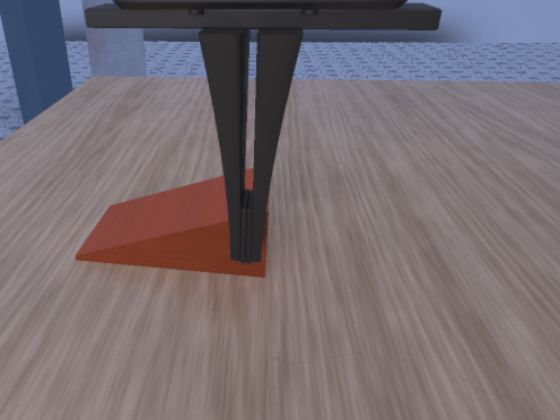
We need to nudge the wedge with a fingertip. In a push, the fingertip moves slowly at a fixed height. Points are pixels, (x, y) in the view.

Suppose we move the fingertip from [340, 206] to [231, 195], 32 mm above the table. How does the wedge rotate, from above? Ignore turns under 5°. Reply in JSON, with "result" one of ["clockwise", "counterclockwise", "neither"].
{"result": "neither"}

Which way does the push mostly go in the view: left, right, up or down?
left
